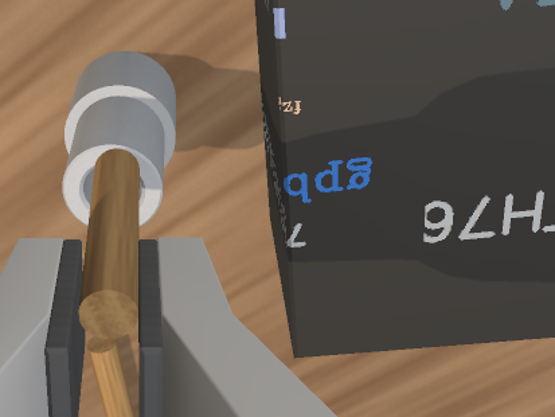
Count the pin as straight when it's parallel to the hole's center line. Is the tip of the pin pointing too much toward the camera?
No
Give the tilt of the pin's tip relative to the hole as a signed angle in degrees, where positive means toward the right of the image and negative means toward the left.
-2°
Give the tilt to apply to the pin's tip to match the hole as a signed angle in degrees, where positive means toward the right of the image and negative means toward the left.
+2°
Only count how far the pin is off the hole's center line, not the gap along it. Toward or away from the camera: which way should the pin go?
Away from the camera
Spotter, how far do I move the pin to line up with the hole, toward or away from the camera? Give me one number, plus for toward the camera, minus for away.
-4.4 mm
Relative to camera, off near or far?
Near
